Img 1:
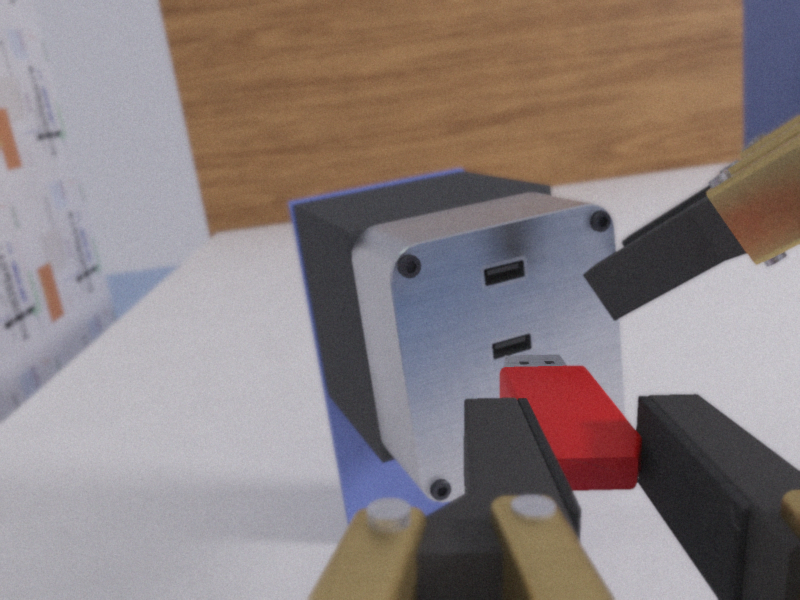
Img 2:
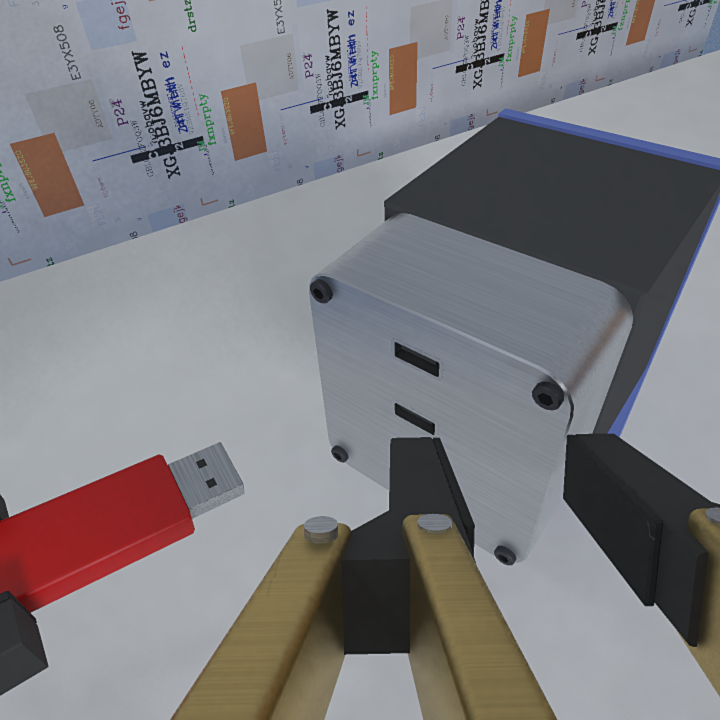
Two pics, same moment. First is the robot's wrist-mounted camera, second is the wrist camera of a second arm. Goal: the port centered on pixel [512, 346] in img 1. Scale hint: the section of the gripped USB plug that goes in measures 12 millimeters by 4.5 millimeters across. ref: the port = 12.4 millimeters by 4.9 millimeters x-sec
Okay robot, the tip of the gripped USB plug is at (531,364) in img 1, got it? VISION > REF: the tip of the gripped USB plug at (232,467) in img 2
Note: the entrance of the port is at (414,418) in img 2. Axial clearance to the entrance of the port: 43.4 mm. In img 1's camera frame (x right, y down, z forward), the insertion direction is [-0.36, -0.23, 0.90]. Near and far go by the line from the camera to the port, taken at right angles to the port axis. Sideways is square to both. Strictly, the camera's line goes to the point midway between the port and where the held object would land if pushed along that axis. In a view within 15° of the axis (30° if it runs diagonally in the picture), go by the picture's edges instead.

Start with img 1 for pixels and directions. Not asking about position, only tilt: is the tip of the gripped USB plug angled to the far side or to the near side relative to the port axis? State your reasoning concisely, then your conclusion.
Tip at (531,364)
50 mm back along its center line: (590,465)
If it were straight, that would be at (697,462)
The difference has a component of 73.8 px to the near side
At about 4.8 px/mm, that's 73.8 / 4.8 = 15.4 mm
Its rear end leans asin(15.4 / 50) = 18° that way, so its tip points to the far side
Answer: far side

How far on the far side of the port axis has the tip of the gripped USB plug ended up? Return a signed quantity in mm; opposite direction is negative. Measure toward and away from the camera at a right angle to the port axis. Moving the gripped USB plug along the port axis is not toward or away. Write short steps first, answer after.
Img 1: tip at (531,364), port at (512,346)
Img 2: tip at (232,467), port at (414,418)
Let g be the gap along the axis, d the offset away from img 1's camera, and s the offset downward in img 1
s ≈ 1.4 mm
In img 1 it looks 5.6 mm out along the axis: 0.56 g + 0.83 d = 5.6
In img 2 it looks 33.8 mm out along the axis: 0.84 g + 0.16 d + 0.51 s = 33.8
Solving: g = 43.7 mm, d = -22.8 mm
Answer: -22.8

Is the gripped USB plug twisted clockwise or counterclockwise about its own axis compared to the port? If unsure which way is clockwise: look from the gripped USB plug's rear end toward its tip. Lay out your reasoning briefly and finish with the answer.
Across its tip, its midline runs from (504,365) to (559,364)
Matched to the port, that would run from (504,368) to (559,360)
So it's rolled about 8° clockwise
Answer: clockwise

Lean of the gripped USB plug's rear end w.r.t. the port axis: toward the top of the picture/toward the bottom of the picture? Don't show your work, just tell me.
down
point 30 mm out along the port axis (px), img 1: (572,380)
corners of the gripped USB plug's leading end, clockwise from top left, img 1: (504,355), (559,354), (559,373), (503,375)
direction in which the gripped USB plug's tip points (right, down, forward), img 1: [-0.01, -0.22, 0.97]
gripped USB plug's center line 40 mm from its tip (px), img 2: (34,557)
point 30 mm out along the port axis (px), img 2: (341,501)
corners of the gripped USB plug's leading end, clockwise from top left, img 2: (220,440), (243,483), (245,494), (222,452)
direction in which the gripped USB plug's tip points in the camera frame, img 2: [0.85, -0.35, 0.40]
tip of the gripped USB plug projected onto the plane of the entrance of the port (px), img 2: (356,352)
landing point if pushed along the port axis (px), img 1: (447,315)
